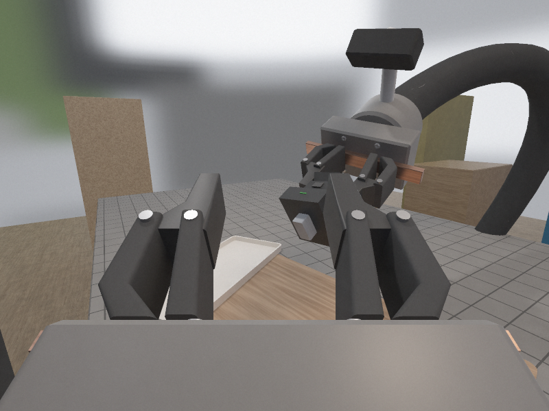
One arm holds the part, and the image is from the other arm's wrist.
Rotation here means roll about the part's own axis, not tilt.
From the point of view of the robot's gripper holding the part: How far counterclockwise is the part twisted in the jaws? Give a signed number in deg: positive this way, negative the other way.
-17
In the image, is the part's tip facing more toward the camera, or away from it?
Toward
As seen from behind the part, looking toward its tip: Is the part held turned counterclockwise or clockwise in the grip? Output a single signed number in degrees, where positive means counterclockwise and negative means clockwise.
-17
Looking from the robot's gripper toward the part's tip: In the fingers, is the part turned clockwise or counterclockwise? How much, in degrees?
17° clockwise
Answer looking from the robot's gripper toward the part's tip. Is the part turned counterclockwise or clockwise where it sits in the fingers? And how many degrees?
17° clockwise
